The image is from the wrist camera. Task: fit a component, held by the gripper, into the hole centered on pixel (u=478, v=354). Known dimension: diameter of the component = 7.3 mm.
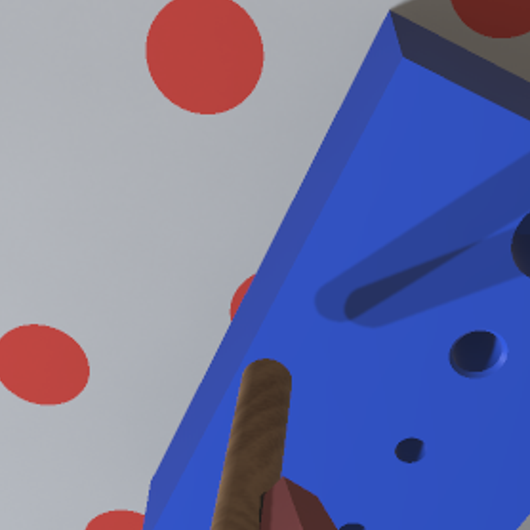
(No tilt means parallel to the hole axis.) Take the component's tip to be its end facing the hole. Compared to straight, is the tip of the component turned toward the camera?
No
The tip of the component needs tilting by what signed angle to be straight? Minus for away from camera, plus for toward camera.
+5°
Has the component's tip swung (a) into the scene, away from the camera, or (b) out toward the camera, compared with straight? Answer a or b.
a
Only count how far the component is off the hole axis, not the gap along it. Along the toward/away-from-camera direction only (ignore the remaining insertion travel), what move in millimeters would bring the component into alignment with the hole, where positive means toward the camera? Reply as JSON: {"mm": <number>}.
{"mm": -8}
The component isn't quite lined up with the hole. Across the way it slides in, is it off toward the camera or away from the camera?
toward
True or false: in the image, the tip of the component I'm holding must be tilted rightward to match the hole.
False
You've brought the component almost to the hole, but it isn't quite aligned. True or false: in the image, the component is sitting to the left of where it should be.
True
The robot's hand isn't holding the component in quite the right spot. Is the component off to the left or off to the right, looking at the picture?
It's off to the left.
